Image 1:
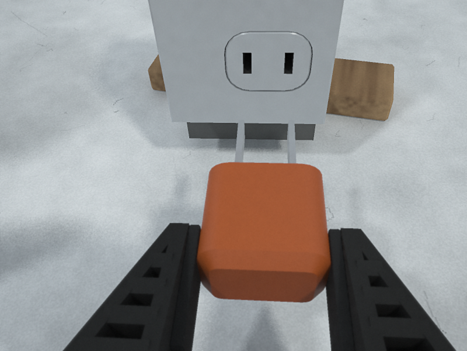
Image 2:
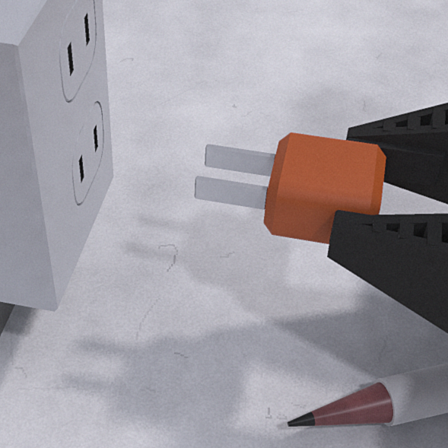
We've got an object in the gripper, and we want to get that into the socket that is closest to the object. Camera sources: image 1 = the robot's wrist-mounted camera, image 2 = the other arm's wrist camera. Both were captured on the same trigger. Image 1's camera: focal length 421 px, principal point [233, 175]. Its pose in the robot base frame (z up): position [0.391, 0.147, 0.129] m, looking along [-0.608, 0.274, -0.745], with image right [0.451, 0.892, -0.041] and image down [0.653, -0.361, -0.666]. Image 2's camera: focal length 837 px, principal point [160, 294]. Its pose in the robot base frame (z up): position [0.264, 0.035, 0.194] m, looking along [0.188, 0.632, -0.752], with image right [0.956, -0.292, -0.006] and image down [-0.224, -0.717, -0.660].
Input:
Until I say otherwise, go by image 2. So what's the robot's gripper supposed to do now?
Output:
It's lined up and straight, so slide it straight in.
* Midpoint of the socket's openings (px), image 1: [267, 63]
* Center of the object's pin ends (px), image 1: [266, 128]
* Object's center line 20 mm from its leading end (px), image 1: [264, 187]
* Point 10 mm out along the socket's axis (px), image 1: [267, 83]
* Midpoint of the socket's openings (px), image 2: [88, 153]
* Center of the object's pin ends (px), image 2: [200, 170]
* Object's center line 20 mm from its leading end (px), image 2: [278, 182]
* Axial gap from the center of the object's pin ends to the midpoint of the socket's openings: 30 mm
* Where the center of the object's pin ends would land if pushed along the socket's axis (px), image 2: [88, 153]
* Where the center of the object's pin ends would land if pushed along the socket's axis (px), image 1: [267, 63]
